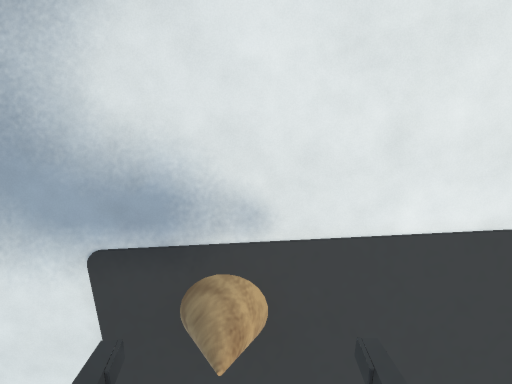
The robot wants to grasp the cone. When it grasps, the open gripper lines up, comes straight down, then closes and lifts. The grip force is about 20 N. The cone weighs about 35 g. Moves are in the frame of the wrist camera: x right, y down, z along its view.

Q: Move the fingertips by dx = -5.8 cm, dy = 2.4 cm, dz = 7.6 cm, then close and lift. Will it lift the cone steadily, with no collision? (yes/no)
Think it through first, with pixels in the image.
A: Open fingertips: (72, 336) and (229, 335)
Their height above the table: 3.4 cm
Way in: a finger hits the cone at (228, 356).
Answer: no
